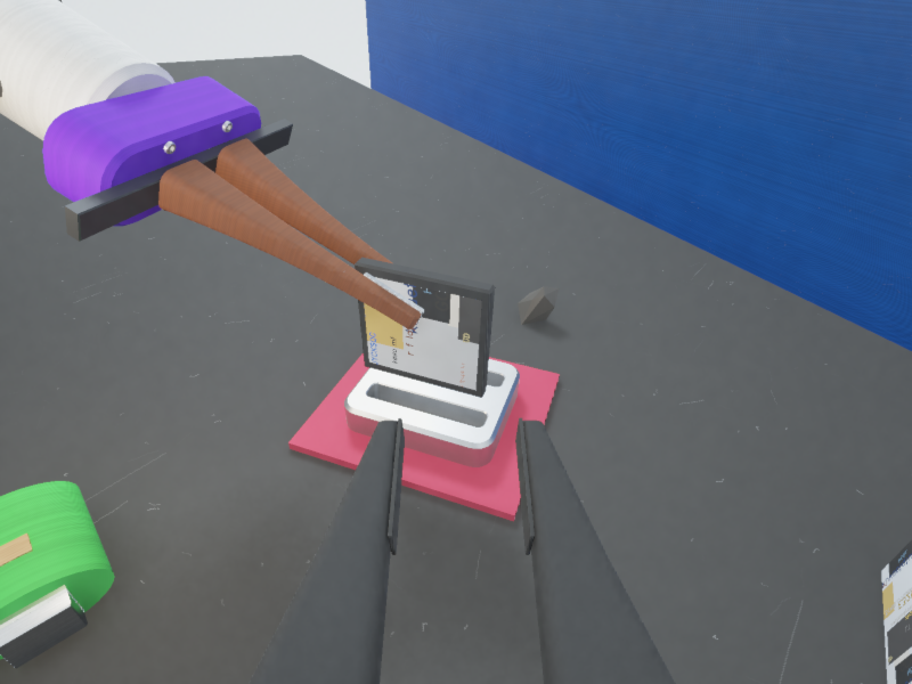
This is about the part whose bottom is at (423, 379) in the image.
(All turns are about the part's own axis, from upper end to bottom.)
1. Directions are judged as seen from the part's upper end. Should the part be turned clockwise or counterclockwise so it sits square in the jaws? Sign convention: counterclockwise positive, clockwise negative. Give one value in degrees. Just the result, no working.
0
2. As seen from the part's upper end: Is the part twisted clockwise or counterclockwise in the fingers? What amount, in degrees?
0 deg
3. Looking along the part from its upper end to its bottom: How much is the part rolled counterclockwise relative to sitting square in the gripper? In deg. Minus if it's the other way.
0
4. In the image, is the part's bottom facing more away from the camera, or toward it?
Away
